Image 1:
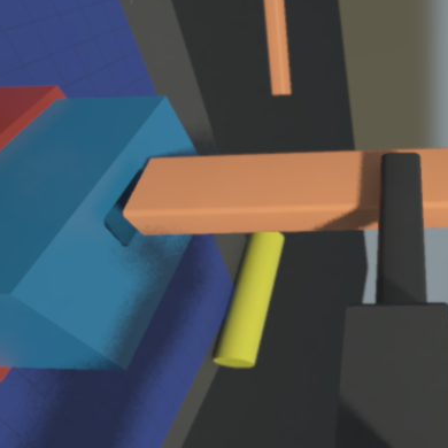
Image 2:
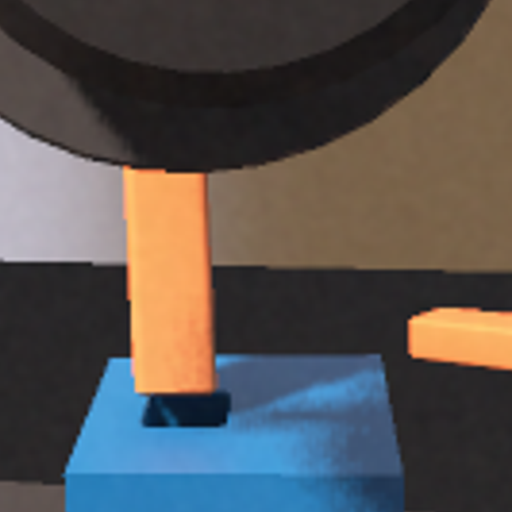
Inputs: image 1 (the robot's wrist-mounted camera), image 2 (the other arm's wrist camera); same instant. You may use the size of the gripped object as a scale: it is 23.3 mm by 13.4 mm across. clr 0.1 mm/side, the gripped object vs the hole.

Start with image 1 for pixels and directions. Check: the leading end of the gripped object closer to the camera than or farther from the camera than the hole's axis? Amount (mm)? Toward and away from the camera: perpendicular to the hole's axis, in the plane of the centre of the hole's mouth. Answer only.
0 mm
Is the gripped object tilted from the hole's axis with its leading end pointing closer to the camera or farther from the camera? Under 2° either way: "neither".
neither
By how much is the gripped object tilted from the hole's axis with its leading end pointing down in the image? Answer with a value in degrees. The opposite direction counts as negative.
1
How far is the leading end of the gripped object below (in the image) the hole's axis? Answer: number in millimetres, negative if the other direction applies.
-4
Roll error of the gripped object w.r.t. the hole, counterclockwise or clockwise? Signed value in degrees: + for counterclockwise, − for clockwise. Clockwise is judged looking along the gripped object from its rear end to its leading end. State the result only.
6
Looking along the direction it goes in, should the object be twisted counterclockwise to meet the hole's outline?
No.
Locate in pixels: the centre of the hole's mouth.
[134, 206]
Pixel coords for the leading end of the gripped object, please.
[147, 195]
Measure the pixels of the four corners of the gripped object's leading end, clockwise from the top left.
[150, 158], [168, 180], [143, 234], [121, 213]
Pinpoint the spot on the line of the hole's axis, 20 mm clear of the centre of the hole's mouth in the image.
[193, 206]
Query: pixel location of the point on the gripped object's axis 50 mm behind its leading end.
[297, 191]
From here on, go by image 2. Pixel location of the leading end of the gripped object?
[174, 381]
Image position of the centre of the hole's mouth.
[186, 408]
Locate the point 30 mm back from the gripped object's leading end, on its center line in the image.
[165, 206]
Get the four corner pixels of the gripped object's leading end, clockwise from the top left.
[136, 369], [206, 368], [213, 394], [139, 395]
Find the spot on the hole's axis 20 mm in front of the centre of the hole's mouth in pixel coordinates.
[181, 291]
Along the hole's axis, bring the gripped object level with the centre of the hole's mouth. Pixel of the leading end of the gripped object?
[175, 404]
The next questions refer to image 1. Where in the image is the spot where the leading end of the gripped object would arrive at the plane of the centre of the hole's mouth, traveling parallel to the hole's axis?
[135, 195]
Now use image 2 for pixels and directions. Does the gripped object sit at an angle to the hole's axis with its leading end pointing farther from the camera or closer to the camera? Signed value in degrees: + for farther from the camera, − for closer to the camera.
-2
